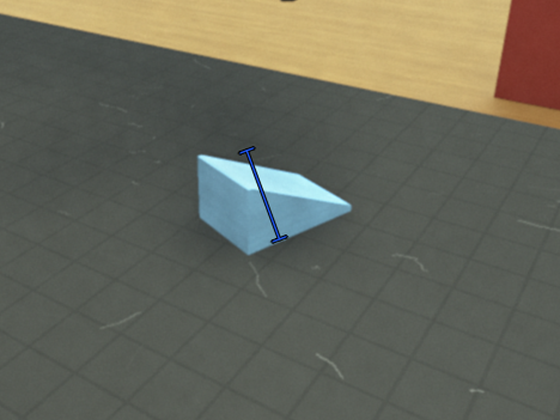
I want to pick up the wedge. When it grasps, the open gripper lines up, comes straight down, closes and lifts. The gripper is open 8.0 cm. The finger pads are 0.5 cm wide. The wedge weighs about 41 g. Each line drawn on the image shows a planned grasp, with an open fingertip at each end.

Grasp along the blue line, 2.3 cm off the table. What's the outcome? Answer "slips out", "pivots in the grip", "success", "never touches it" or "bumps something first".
slips out
